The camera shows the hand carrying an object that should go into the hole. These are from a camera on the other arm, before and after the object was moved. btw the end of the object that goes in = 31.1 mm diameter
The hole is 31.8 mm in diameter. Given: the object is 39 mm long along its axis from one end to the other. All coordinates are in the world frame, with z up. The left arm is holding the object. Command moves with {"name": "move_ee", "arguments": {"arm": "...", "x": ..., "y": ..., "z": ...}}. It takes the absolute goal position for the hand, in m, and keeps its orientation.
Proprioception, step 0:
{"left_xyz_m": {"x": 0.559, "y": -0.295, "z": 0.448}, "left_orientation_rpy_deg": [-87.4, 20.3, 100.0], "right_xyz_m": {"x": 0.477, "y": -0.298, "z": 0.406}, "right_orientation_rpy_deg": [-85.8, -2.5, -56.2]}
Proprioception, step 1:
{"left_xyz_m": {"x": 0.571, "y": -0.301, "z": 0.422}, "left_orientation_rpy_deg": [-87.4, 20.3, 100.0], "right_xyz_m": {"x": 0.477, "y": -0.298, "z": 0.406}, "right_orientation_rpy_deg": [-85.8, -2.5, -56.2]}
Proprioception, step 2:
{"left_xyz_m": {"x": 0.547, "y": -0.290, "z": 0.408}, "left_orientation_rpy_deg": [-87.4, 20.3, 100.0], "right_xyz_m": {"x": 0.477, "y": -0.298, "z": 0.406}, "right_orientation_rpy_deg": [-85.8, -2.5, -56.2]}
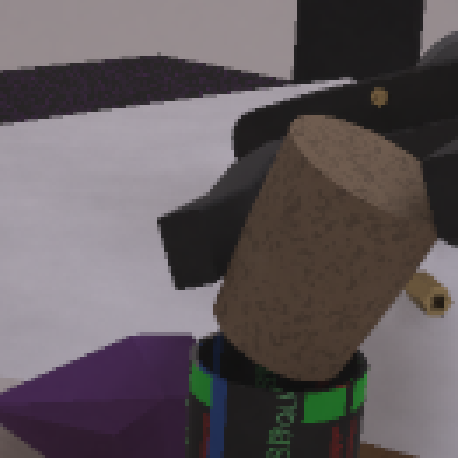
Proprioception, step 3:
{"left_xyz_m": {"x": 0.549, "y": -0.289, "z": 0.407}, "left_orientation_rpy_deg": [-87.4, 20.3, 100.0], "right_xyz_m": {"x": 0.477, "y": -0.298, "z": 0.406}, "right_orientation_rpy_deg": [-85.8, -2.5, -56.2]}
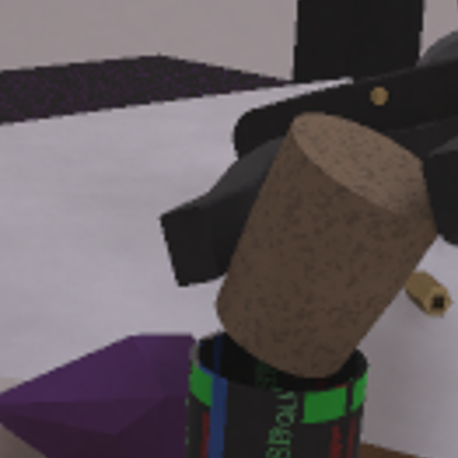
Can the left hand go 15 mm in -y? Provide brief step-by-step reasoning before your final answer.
Now at {"x": 0.549, "y": -0.289, "z": 0.407}
Move by {"x": 0.000, "y": -0.015, "z": 0.000}
x: 0.549 + 0.000 = 0.549
y: -0.289 - 0.015 = -0.304
z: 0.407 + 0.000 = 0.407
Answer: {"name": "move_ee", "arguments": {"arm": "left", "x": 0.549, "y": -0.304, "z": 0.407}}

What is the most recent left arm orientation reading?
[-87.4, 20.3, 100.0]

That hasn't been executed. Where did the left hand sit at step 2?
{"x": 0.547, "y": -0.290, "z": 0.408}
